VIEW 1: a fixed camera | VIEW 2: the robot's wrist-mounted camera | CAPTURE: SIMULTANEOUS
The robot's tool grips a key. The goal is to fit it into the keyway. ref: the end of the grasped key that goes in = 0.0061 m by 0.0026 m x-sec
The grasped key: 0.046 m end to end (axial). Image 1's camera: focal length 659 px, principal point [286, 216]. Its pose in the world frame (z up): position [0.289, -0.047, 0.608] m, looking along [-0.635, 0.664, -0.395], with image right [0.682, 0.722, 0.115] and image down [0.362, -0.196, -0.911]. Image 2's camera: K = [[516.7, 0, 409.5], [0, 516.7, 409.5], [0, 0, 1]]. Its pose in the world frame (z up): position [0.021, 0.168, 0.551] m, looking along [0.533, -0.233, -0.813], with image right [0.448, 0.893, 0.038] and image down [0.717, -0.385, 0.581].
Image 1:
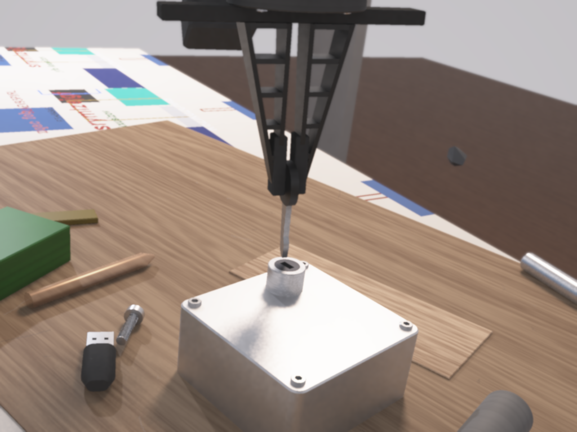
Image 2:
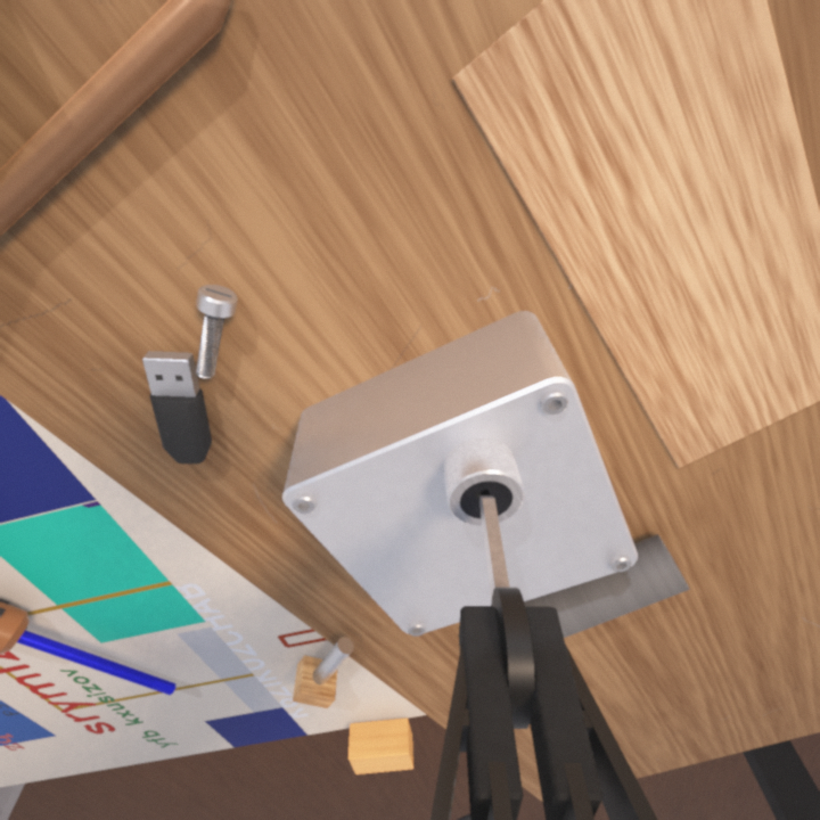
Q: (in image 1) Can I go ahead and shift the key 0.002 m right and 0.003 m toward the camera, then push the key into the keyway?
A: No. Swing the key's rear end 3.8 deg right, pivoting on its tip. Roll it 26.1 deg counterclockwise, as seen from its rear end. Then make that move, and push it straight in.
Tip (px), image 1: [284, 256]
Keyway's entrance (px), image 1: [287, 265]
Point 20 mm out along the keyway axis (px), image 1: [292, 225]
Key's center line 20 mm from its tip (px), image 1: [286, 216]
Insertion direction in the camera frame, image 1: [-0.12, 0.91, 0.39]
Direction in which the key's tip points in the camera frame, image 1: [-0.05, 0.92, 0.38]
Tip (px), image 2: [485, 498]
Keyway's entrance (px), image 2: [486, 500]
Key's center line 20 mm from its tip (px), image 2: [497, 573]
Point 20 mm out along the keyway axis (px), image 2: [502, 574]
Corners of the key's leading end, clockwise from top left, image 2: [480, 495], [492, 495], [491, 502], [479, 502]
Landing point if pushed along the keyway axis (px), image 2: [484, 490]
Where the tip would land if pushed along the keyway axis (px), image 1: [283, 262]
